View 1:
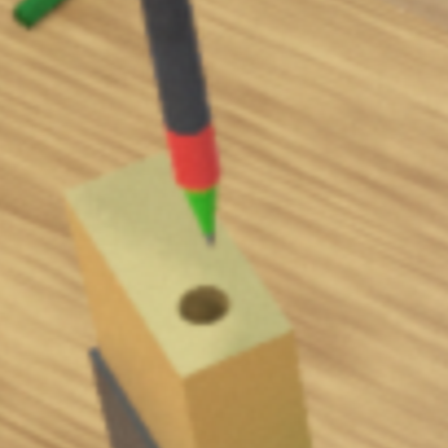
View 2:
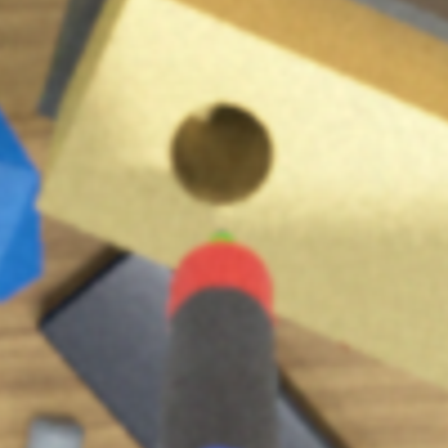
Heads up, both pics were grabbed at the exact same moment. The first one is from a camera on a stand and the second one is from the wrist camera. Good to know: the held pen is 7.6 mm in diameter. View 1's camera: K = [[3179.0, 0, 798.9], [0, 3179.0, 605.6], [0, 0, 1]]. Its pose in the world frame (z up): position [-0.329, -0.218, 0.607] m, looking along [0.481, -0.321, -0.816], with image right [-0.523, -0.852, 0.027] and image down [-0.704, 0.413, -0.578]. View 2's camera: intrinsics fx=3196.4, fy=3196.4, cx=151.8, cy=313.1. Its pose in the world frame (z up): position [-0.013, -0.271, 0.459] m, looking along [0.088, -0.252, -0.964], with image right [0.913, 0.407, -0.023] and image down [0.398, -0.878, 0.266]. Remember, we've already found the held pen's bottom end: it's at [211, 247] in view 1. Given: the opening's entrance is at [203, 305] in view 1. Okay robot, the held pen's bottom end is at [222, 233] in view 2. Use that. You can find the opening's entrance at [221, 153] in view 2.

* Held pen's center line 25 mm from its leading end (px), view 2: [221, 317]
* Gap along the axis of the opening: 10.6 mm
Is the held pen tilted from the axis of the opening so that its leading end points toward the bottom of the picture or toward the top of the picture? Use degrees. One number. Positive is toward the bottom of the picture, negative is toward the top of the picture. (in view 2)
0
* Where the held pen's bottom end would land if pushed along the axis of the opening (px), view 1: [219, 290]
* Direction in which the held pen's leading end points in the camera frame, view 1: [-0.03, 0.57, 0.82]
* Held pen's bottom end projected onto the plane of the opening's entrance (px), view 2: [222, 202]
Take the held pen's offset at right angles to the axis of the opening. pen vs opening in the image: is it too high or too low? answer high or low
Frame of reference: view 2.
low
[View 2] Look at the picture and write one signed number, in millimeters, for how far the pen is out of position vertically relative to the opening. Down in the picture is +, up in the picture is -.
+4.0 mm
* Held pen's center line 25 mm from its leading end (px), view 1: [191, 141]
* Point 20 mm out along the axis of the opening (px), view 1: [188, 223]
